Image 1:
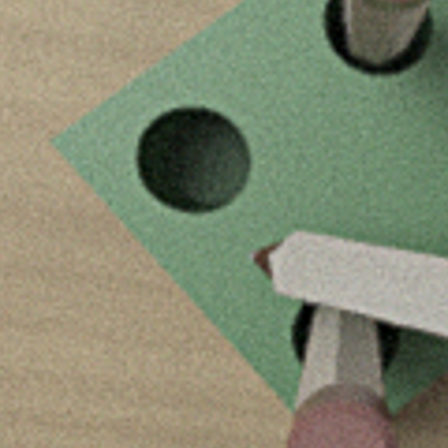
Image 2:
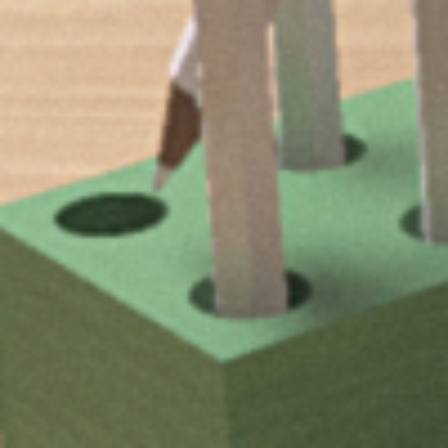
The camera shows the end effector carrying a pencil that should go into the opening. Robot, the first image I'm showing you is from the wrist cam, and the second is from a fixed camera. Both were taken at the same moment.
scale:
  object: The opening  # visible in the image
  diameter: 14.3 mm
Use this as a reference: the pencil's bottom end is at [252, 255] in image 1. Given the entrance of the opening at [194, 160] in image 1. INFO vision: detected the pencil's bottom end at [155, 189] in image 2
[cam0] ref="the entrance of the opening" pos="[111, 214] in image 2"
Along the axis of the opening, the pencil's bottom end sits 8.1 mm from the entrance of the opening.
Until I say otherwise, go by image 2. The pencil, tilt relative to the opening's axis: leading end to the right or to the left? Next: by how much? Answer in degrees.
Left, 26 degrees
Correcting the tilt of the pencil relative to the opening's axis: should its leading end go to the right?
Yes
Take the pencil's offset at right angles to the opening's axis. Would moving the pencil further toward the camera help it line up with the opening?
No
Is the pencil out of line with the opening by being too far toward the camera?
Yes
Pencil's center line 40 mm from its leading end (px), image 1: [403, 289]
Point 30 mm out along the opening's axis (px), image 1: [170, 162]
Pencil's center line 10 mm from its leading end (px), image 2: [187, 118]
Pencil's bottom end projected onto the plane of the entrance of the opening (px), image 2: [161, 253]
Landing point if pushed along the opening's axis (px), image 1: [255, 251]
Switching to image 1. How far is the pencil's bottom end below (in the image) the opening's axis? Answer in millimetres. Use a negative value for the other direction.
12
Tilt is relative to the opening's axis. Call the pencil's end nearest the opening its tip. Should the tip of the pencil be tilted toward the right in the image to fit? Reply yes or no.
yes
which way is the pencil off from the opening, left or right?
right
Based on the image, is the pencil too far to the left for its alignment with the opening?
No
